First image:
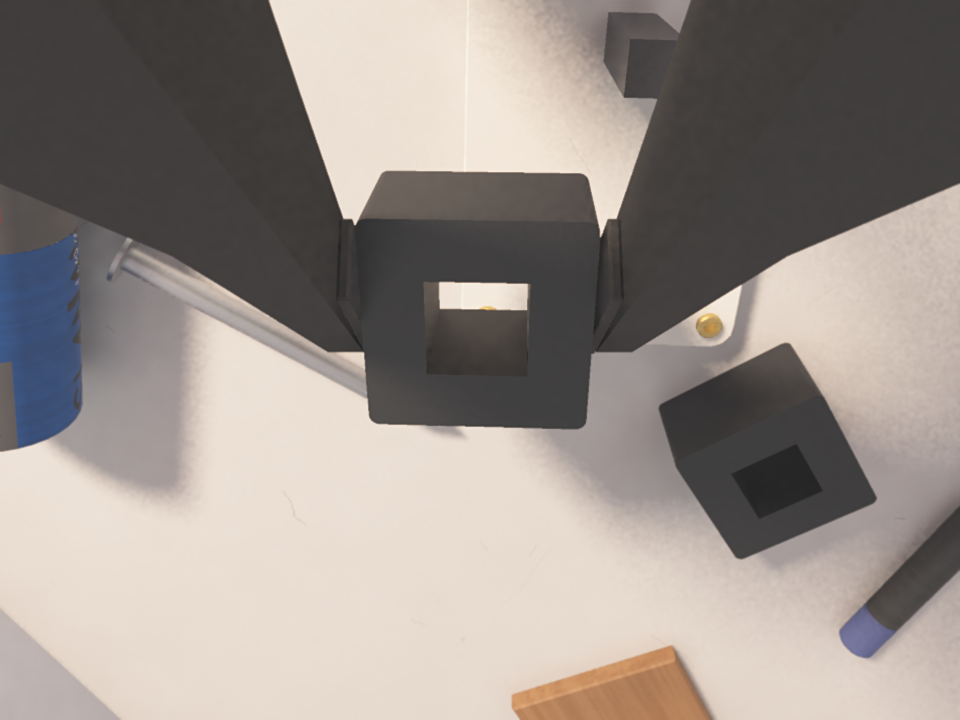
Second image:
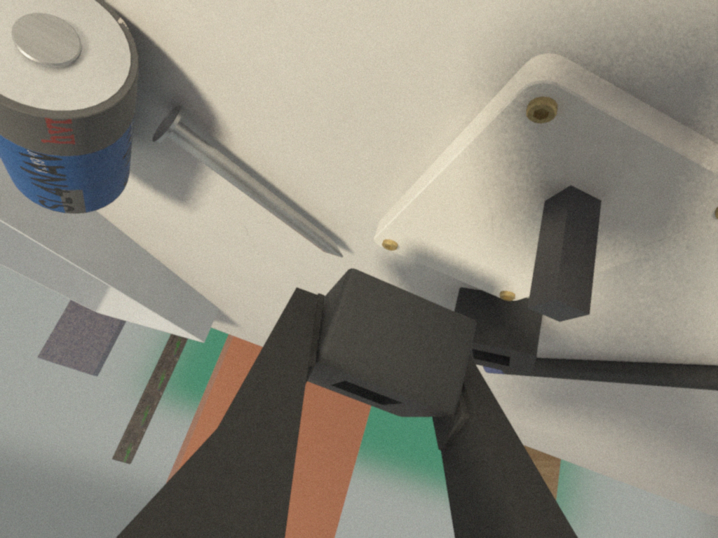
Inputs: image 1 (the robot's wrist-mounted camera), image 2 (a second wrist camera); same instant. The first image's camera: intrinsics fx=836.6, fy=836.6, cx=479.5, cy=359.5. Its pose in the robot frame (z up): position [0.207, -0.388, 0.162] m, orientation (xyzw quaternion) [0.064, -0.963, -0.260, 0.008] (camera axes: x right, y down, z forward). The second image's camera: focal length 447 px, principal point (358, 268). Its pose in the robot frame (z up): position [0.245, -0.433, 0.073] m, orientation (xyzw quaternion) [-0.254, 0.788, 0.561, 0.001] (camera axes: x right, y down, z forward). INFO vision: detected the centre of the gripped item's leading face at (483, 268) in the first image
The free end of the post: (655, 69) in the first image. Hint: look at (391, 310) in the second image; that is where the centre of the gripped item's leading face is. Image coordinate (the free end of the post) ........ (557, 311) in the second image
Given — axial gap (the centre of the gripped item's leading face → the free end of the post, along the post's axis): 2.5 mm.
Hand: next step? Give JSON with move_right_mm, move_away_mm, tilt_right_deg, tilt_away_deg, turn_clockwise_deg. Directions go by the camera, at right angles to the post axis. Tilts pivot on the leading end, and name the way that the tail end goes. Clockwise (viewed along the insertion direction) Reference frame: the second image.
{"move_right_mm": 35.9, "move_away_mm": -17.0, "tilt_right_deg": 1, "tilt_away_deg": 1, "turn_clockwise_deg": 2}
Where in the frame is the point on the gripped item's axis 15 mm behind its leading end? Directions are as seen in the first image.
(479, 309)
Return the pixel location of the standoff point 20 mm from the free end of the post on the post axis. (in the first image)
(681, 101)
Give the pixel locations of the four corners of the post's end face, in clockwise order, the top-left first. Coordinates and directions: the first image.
(630, 38), (687, 40), (679, 99), (623, 97)
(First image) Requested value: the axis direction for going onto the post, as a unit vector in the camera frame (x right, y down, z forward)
[0.02, -0.50, 0.86]
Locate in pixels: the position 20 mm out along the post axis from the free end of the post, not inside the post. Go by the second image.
(544, 408)
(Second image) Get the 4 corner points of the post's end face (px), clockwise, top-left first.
(527, 308), (555, 299), (589, 314), (559, 321)
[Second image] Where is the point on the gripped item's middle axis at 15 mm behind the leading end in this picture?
(373, 366)
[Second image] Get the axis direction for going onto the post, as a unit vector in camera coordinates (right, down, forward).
[0.29, -0.88, 0.37]
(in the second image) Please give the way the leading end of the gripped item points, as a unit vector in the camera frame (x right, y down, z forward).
[0.31, -0.87, 0.39]
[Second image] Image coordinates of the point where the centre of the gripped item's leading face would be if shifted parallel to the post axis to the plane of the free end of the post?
(393, 301)
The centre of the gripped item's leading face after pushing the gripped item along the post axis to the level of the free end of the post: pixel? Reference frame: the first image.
(483, 262)
